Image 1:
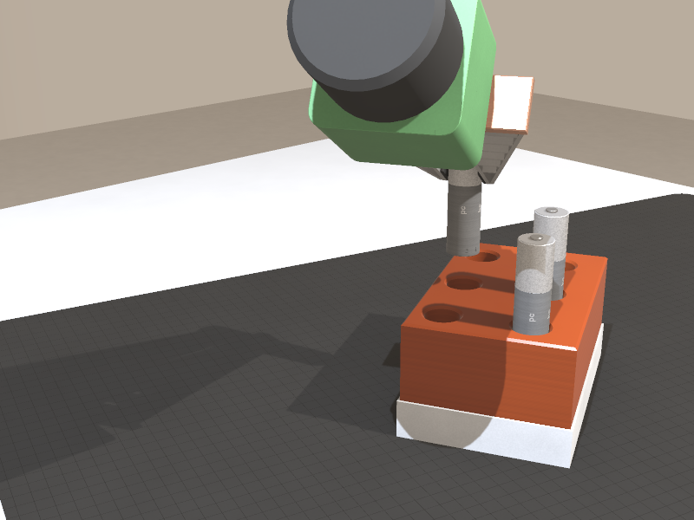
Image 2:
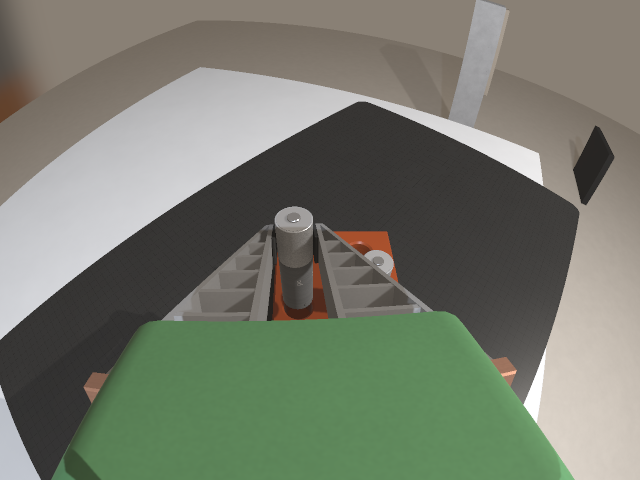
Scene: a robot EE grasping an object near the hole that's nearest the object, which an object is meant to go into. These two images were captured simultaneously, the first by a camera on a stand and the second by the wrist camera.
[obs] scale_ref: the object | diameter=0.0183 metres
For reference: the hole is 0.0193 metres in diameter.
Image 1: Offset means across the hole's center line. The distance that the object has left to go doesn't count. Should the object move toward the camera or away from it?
away
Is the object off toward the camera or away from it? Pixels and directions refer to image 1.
toward
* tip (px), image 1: (462, 251)
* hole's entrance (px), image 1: (463, 282)
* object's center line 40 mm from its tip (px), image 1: (465, 181)
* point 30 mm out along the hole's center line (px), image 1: (465, 232)
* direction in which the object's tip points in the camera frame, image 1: [0.01, 0.95, 0.32]
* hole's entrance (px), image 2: (298, 305)
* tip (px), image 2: (297, 297)
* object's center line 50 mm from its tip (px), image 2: (294, 240)
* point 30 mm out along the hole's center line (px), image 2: (297, 280)
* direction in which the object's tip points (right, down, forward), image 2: [-0.02, 0.69, 0.72]
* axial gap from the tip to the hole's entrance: 20.7 mm
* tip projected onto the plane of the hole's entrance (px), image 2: (298, 313)
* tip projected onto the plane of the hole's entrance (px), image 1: (461, 286)
